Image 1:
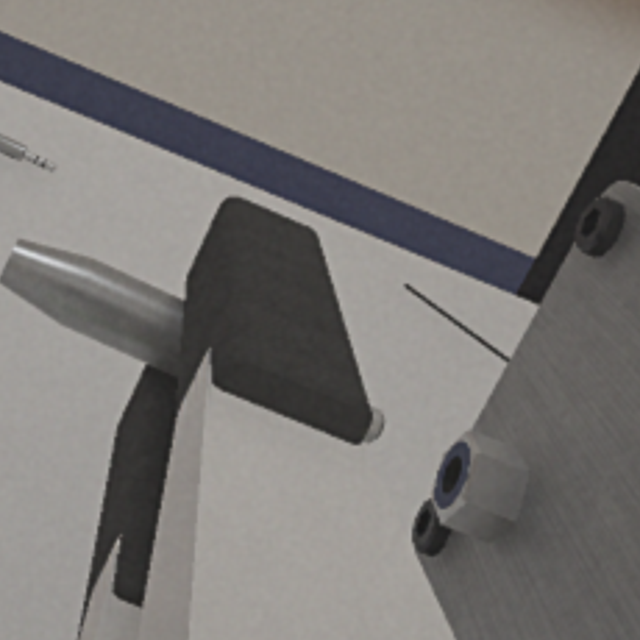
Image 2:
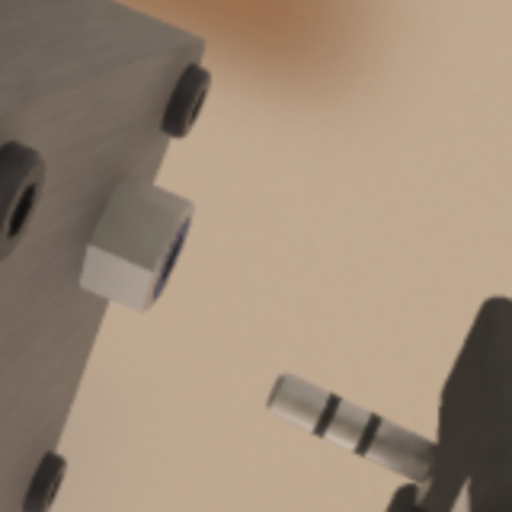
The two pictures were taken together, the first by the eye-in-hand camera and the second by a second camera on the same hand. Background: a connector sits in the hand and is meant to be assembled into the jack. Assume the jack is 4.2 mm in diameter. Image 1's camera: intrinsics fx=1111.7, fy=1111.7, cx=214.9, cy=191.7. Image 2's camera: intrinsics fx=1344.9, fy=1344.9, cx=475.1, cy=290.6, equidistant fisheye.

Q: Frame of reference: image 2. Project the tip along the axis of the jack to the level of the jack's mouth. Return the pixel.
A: (133, 328)
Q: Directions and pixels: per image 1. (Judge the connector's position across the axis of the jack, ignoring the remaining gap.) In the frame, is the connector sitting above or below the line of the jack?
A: Above
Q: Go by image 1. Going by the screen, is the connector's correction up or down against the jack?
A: The correction is down on the screen.
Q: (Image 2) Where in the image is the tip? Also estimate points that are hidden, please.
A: (272, 389)
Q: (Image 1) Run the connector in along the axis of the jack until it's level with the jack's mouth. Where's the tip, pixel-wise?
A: (487, 473)
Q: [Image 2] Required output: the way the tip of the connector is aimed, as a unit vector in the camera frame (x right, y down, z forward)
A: [-0.89, -0.44, -0.10]
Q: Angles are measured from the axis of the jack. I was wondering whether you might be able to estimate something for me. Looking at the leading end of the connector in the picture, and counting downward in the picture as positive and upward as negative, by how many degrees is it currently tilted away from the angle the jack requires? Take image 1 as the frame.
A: +2°
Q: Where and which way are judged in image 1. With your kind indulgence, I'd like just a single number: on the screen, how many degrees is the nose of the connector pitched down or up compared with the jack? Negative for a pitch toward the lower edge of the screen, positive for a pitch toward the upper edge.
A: -2°
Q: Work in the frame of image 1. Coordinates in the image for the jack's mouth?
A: (452, 474)
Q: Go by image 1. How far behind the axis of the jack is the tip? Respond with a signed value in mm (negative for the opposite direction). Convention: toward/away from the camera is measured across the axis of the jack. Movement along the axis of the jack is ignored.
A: -7.9
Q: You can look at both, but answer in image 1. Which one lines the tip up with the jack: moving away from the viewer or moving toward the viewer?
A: Away
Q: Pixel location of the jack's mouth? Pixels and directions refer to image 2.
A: (171, 258)
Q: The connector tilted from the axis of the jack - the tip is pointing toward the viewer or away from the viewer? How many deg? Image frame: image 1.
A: 1° away
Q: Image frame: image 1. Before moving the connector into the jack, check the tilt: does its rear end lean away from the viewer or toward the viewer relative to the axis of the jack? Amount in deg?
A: 1° toward
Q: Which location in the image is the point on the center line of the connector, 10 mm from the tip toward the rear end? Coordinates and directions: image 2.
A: (387, 444)
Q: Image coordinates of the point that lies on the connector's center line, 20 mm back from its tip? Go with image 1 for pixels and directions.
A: (193, 344)
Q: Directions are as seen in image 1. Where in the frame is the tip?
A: (378, 429)
